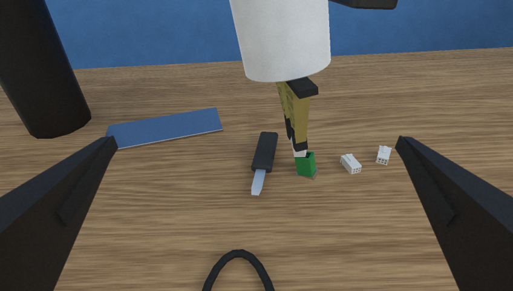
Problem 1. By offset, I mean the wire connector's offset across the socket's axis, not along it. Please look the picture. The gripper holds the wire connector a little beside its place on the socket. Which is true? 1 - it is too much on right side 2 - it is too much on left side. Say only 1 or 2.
2

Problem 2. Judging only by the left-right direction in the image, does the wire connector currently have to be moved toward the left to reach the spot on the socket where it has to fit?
No
